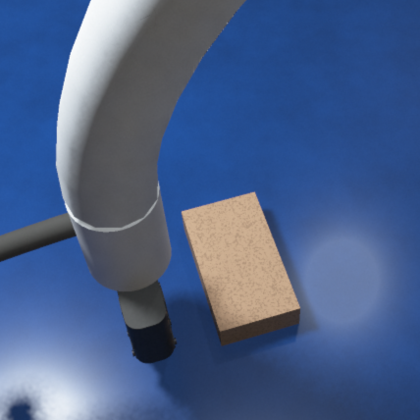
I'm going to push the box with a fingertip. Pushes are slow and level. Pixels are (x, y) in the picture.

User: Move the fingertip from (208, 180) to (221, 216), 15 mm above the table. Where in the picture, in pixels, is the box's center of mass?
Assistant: (238, 266)

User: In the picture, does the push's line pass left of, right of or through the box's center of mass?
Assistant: Through it

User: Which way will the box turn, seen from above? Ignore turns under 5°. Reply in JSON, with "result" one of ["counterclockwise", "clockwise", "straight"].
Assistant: {"result": "straight"}
